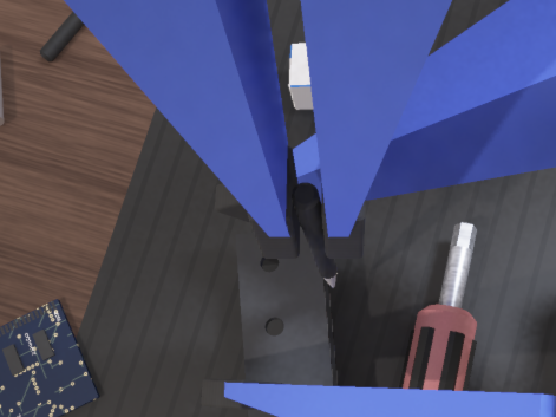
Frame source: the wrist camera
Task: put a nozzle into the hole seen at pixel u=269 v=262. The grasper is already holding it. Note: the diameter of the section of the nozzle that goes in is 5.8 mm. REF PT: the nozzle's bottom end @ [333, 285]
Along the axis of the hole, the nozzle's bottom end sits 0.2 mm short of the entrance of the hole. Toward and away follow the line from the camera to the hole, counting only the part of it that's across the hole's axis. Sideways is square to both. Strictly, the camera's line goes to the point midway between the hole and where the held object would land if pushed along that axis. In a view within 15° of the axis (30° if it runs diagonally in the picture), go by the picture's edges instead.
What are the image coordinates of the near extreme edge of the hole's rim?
[273, 271]
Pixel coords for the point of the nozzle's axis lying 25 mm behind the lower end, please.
[327, 268]
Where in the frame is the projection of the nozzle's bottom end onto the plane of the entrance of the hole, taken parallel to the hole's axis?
[333, 286]
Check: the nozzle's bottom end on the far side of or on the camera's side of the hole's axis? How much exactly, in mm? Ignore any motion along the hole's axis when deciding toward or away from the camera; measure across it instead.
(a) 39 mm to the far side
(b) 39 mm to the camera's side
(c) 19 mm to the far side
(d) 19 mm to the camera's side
d
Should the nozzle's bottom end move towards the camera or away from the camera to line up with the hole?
Away
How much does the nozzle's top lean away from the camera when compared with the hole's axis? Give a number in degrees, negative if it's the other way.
-4.1
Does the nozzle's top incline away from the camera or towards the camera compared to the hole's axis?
Towards
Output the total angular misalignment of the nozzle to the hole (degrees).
4.2
